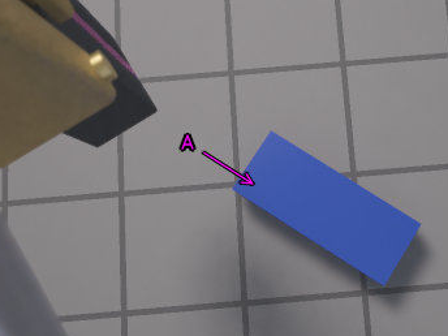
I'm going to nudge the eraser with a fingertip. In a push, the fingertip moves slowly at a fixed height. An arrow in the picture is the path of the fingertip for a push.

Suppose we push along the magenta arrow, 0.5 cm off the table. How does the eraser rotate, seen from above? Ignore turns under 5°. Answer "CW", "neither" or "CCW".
neither
